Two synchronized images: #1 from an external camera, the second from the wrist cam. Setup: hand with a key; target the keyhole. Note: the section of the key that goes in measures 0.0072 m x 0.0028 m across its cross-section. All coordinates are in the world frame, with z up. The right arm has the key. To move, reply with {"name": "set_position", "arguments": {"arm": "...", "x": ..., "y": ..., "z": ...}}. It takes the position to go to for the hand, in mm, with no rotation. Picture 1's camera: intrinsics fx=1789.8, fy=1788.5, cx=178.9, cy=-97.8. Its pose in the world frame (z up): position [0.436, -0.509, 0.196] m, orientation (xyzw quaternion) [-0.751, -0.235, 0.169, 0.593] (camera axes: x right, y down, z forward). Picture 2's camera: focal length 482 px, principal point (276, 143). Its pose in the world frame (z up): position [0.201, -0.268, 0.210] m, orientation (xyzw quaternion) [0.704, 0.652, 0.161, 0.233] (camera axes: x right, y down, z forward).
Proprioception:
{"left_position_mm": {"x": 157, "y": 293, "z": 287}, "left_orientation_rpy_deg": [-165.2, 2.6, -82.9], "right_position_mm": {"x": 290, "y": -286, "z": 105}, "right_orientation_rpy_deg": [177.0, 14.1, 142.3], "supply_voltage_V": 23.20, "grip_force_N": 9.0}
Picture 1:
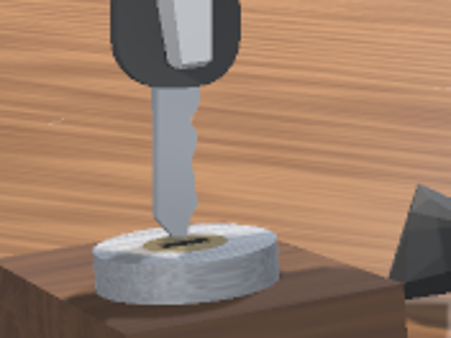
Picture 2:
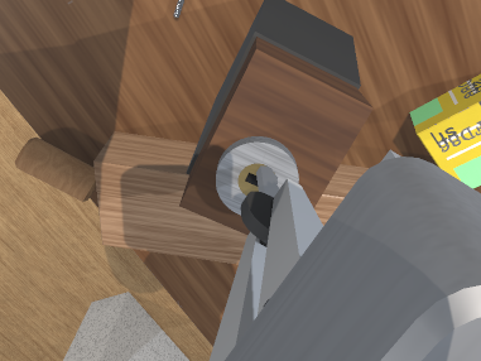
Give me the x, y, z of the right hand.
{"x": 290, "y": -286, "z": 105}
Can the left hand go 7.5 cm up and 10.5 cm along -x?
{"name": "set_position", "arguments": {"arm": "left", "x": 52, "y": 293, "z": 362}}
